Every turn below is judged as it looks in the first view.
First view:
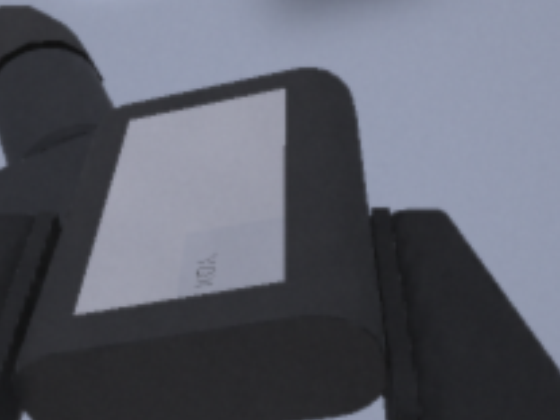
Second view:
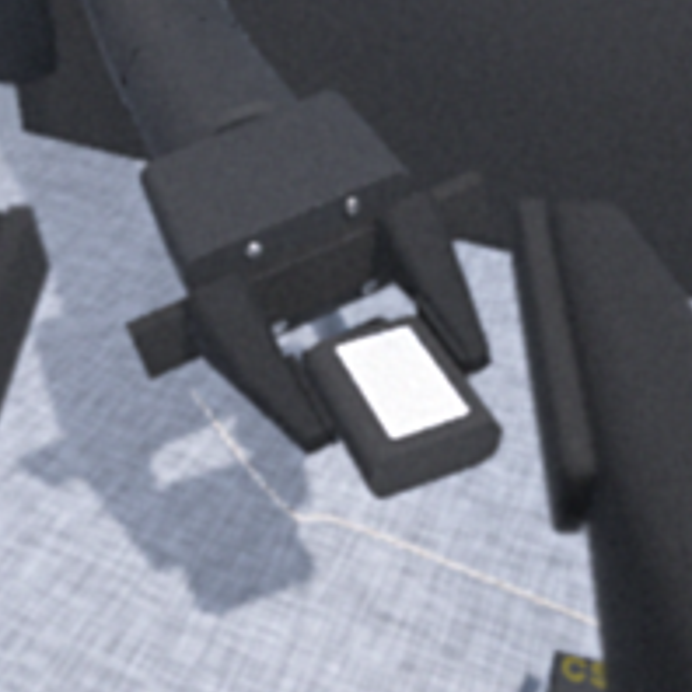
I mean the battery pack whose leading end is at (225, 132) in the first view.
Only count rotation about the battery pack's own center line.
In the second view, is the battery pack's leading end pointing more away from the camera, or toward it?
Toward
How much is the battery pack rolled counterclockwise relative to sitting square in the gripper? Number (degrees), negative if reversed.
12.5
